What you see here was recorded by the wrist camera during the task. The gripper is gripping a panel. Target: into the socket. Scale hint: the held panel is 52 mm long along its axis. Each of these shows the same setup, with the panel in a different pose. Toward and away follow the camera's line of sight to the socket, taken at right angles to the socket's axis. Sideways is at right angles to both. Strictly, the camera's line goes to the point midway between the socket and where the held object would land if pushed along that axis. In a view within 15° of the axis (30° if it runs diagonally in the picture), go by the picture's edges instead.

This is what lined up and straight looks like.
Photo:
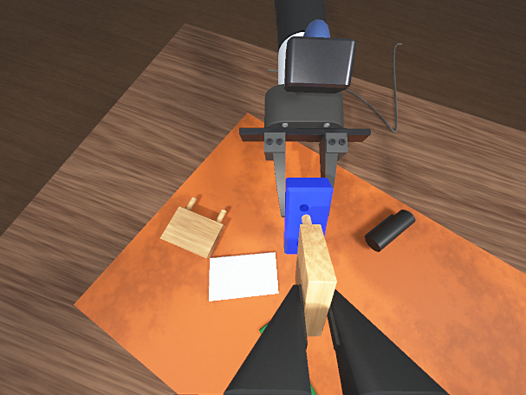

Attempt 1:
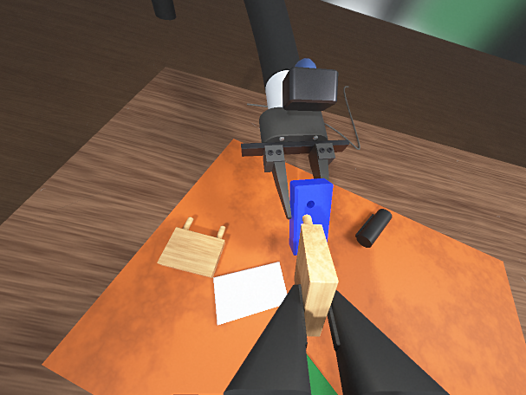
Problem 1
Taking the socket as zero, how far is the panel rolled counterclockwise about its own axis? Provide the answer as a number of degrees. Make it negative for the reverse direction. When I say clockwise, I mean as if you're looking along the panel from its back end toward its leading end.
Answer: -2
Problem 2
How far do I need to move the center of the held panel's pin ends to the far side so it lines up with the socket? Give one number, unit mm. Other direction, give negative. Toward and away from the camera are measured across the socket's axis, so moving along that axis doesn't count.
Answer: 9.1
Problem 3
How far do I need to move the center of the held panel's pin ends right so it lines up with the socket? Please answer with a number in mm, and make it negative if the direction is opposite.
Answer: 9.4
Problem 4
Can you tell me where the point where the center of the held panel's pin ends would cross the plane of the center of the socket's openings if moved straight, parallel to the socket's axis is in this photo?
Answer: (295, 222)
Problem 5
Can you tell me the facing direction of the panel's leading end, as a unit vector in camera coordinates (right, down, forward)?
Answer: [0.01, -0.52, 0.85]

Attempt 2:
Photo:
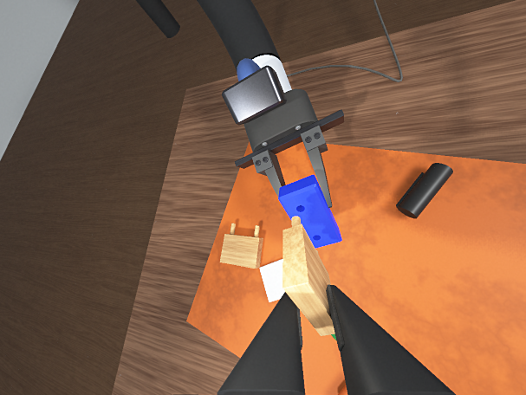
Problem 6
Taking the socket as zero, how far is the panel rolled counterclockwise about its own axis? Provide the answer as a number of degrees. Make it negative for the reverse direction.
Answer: -2
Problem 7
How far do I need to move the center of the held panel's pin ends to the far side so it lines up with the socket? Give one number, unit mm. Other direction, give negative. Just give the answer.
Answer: 10.2
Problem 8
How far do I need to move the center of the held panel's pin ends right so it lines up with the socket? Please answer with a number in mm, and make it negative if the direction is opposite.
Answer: 3.6
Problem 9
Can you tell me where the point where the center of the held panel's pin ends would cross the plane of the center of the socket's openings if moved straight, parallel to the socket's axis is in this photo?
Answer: (304, 215)
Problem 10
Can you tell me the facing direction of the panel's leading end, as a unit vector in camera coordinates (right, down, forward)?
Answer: [0.04, -0.54, 0.84]

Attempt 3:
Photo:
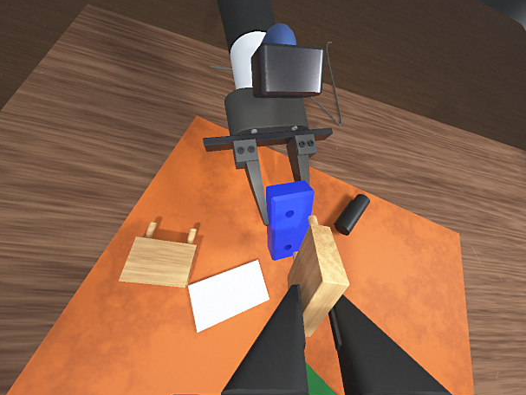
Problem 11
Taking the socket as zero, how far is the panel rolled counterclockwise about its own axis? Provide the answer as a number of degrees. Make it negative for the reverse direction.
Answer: -13
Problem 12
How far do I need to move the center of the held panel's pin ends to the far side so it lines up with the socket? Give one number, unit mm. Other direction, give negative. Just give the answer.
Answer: 1.4
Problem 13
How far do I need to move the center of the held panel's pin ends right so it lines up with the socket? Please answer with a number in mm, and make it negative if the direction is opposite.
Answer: -8.3
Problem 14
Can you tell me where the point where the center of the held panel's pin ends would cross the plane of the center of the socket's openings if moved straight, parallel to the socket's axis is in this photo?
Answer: (297, 225)
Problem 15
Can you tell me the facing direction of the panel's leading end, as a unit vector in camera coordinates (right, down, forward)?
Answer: [0.01, -0.52, 0.85]

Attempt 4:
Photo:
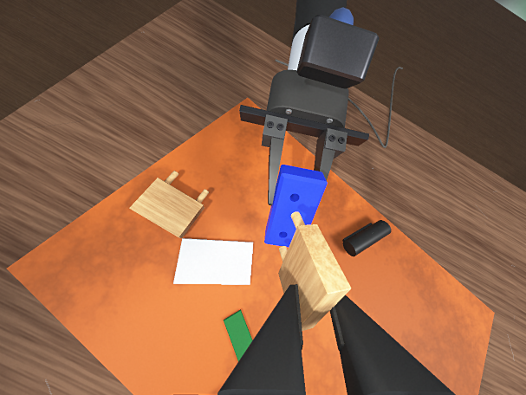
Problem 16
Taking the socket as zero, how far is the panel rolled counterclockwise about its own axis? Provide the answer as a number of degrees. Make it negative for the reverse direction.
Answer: 1
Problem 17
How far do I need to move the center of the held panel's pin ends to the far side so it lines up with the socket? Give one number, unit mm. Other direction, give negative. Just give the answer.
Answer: -2.8
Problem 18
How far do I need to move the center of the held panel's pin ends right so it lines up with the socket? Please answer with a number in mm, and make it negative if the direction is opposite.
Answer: 1.0
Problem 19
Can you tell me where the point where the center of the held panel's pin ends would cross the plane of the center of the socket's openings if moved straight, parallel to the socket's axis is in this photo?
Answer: (287, 220)
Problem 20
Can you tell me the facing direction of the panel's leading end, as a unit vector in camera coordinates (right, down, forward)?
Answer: [-0.25, -0.64, 0.73]

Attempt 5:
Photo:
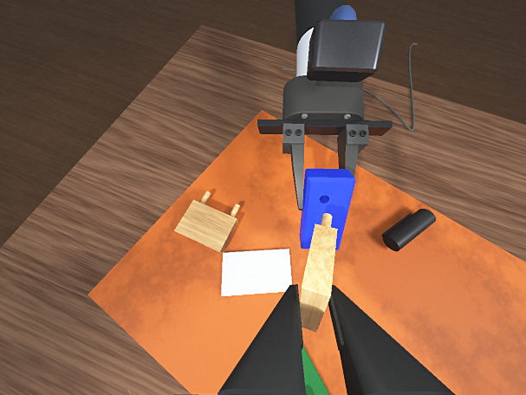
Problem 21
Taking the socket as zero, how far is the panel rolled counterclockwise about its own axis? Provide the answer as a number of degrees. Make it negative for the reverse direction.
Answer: 0
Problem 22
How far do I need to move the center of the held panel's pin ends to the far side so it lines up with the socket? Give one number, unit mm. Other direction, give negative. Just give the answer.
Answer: -2.5
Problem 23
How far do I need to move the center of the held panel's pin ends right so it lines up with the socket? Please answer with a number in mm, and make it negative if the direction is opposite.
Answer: 0.8
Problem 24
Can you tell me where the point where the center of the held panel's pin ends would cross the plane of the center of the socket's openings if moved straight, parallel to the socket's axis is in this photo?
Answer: (320, 222)
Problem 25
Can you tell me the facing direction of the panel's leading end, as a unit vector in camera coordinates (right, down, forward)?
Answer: [0.31, -0.61, 0.73]
